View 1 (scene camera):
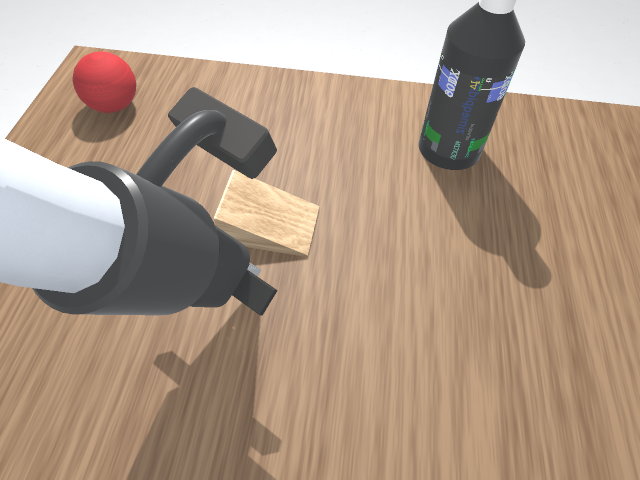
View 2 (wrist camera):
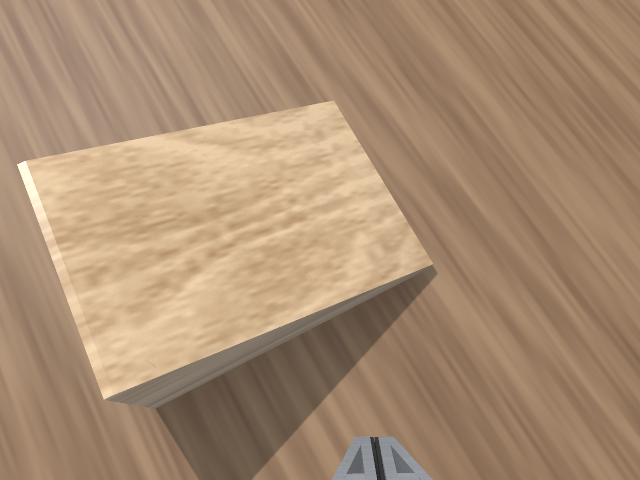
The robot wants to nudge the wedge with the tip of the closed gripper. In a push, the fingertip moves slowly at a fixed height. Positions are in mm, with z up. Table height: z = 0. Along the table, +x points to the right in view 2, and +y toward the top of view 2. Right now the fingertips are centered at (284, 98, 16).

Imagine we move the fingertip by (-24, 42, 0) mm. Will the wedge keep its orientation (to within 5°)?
No.
